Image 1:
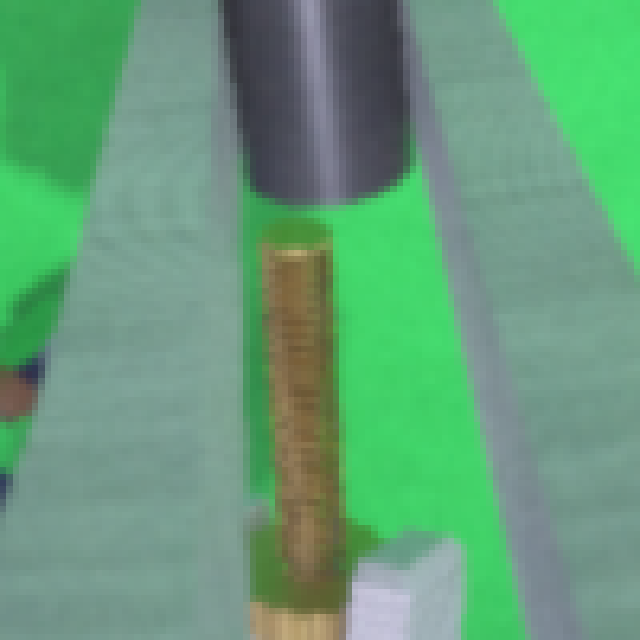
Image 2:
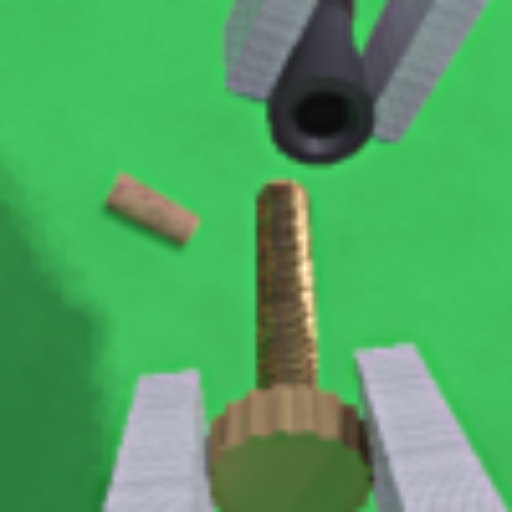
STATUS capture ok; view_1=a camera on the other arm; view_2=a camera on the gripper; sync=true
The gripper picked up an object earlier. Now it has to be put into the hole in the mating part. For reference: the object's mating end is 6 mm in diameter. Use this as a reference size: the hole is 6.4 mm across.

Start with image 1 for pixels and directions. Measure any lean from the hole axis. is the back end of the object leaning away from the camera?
yes

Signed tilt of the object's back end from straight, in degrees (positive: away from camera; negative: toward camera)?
+2°

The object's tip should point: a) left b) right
a

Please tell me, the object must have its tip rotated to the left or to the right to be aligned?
To the left.

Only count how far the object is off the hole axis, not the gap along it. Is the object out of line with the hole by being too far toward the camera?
No

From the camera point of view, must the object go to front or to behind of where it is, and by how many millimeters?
To front, 6 mm

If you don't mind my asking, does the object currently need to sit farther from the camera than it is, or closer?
closer

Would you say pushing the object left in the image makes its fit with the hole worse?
Yes

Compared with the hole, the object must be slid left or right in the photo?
Right
